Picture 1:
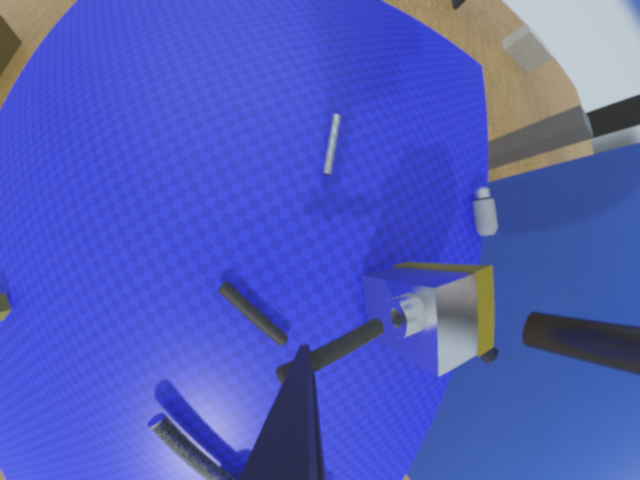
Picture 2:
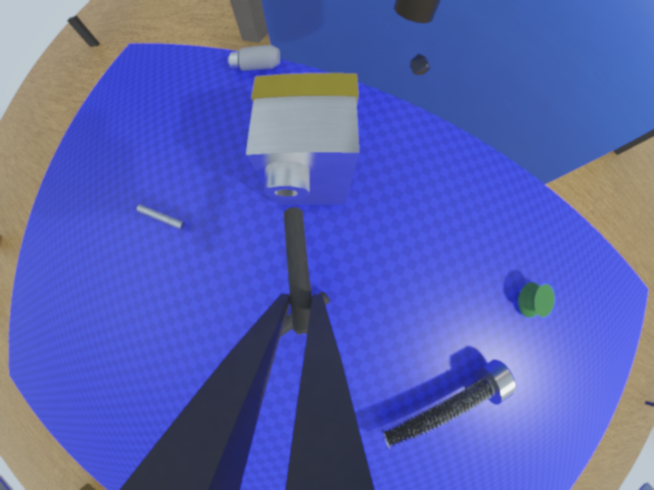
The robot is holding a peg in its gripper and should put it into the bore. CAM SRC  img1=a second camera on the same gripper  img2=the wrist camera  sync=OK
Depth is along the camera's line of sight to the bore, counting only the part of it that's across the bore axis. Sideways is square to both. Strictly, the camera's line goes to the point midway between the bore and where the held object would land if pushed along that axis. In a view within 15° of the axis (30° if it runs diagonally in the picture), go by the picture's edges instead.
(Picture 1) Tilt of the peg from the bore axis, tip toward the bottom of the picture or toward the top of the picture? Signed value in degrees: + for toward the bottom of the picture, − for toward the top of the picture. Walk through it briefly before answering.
Tip at (379, 324)
50 mm back along its center line: (302, 366)
If it were straight, that would be at (292, 348)
The difference has a component of 19.3 px toward the bottom of the picture
At about 1.97 px/mm, that's 19.3 / 1.97 = 9.8 mm
Its back end leans asin(9.8 / 50) = 11° that way, so its tip points toward the top of the picture
Final answer: -11
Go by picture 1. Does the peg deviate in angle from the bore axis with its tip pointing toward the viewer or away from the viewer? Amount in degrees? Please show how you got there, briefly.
If it were straight, the peg would be seen about 65° from end-on
It's seen about 56° from end-on
Its back end leans 65 - 56 = 9° toward the viewer, so its tip points away from the viewer
Final answer: away, 9°
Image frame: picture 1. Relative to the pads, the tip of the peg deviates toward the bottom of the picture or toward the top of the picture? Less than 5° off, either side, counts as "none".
up
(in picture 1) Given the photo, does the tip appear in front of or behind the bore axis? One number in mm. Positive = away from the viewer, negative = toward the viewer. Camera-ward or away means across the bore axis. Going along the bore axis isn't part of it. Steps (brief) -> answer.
Picture 1: tip at (379, 324), bore at (395, 318)
Picture 2: tip at (292, 209), bore at (286, 193)
Let g be the gap along the axis, d the offset away from picture 1's camera, and s the offset downward in picture 1
s ≈ 0.6 mm
In picture 1 it looks 9.5 mm out along the axis: 0.87 g + 0.49 d = 9.5
In picture 2 it looks 3.8 mm across the axis (right is positive): 0.52 d + 0.85 s = 3.8
Solving: g = 7.4 mm, d = 6.3 mm
Final answer: 6.3
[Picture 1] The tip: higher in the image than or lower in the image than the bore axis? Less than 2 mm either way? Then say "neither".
neither
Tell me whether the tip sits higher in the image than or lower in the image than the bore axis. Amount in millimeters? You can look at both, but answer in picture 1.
lower, 0.6 mm
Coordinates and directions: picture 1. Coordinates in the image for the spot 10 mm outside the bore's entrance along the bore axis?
(380, 323)
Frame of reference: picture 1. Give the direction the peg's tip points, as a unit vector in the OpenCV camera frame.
[0.84, -0.26, 0.49]
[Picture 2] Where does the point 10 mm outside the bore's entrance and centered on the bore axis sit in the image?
(285, 211)
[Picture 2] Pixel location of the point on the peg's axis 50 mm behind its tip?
(301, 305)
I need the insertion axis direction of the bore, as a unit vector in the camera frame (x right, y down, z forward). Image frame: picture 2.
[0.00, -0.99, 0.13]
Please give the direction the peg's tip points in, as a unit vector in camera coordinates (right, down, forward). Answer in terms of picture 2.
[-0.12, -0.93, 0.34]
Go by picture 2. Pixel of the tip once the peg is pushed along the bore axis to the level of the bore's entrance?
(293, 196)
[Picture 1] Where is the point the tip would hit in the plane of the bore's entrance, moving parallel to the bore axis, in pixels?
(390, 321)
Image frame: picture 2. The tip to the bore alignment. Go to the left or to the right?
left
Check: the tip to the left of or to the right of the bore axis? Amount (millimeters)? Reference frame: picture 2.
right, 3.7 mm
